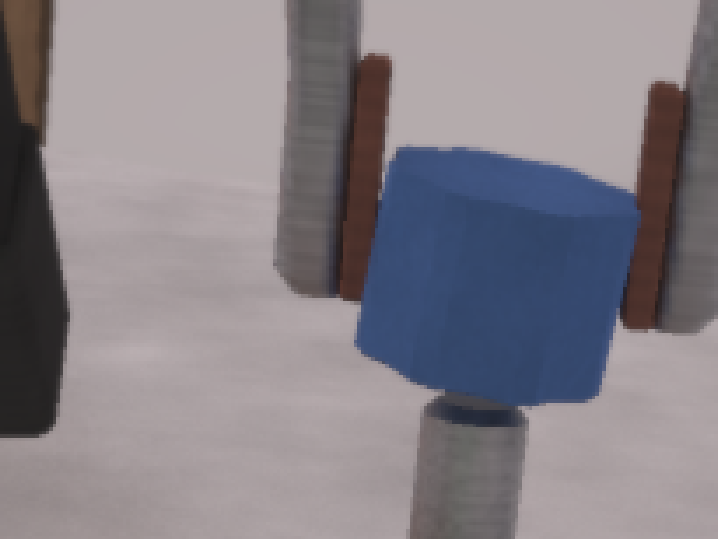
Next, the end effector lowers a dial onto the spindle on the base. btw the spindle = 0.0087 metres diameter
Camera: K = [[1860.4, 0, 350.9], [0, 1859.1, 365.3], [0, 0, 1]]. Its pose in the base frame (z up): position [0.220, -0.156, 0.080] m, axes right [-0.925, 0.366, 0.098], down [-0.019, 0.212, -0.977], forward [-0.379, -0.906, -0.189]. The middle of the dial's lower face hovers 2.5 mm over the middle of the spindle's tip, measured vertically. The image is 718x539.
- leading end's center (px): (477, 361)
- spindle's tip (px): (476, 400)
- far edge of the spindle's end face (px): (477, 393)
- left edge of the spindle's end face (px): (437, 396)
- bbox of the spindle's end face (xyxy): [437, 391, 516, 410]
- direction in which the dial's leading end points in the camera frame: [-0.18, 0.94, 0.30]
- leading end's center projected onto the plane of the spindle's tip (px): (474, 391)
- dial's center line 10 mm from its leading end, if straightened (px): (491, 241)
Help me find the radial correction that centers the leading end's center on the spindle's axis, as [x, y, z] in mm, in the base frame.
[1.4, 3.5, 0.0]
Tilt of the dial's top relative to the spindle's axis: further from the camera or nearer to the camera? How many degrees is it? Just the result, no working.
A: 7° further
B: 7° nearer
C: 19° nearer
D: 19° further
B
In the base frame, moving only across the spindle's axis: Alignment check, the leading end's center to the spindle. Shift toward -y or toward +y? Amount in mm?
+y, 4 mm
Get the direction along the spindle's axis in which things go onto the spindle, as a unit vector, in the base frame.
[0.00, 0.00, -1.00]
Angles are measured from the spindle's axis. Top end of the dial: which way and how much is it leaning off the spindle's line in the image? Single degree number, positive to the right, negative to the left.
5°
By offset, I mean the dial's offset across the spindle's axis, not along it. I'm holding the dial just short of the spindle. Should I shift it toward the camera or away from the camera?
I should shift it toward the camera.
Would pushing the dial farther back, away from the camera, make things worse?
Yes
